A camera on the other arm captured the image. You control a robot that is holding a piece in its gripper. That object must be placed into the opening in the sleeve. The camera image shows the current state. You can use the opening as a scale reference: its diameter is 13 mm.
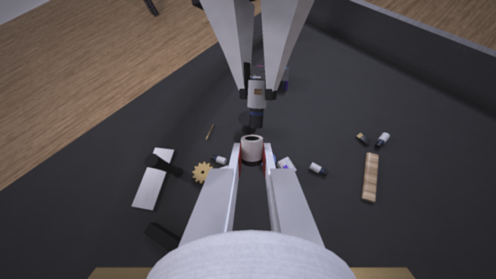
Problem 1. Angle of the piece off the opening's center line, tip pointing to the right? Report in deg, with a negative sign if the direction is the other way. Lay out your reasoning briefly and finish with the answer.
Tip at (255, 126)
30 mm back along its center line: (257, 93)
If it were straight, that would be at (255, 93)
The difference has a component of 1.6 px to the right
At about 1.14 px/mm, that's 1.6 / 1.14 = 1.4 mm
Its rear end leans asin(1.4 / 30) = 3° that way, so its tip points to the left
So: -3

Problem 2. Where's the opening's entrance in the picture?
(252, 138)

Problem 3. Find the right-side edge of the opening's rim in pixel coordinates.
(258, 138)

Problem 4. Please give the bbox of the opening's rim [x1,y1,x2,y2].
[245, 136, 258, 140]

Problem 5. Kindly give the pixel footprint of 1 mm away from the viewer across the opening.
0.3

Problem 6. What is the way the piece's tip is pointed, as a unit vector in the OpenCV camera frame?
[-0.05, 0.94, 0.34]

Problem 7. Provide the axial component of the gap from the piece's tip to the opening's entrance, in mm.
11.3 mm

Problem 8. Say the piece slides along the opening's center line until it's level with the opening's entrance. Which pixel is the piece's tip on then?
(255, 138)
